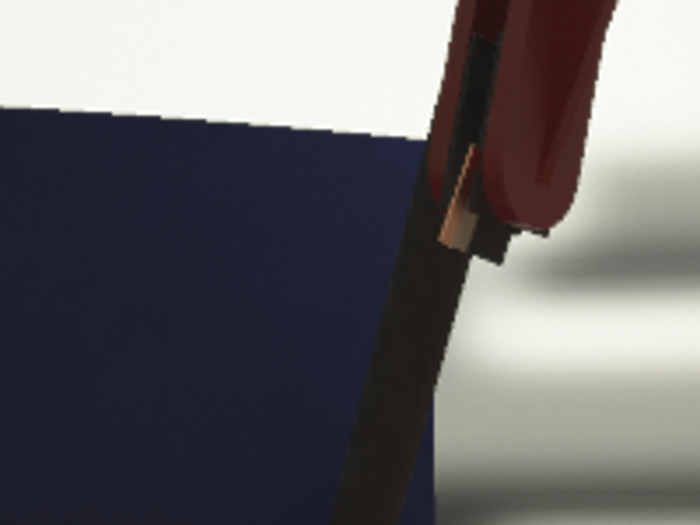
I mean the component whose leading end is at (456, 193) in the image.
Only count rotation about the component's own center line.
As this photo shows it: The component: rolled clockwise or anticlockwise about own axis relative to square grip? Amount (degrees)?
Clockwise, 9°
